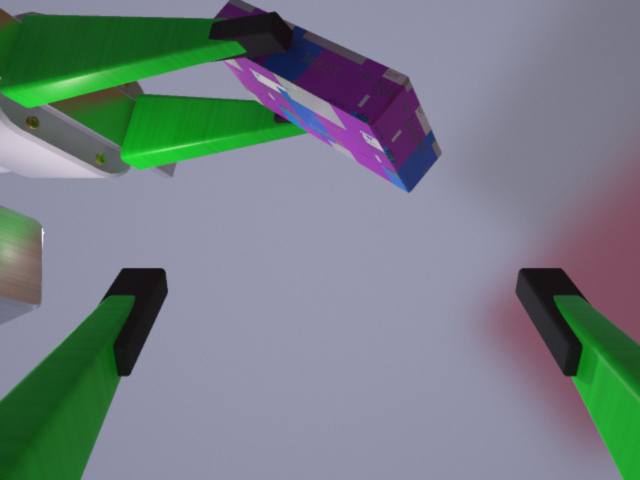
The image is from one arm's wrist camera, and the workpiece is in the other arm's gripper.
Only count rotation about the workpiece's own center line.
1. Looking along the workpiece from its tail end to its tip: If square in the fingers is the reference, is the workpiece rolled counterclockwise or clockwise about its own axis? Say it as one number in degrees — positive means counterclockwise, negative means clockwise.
+6.9
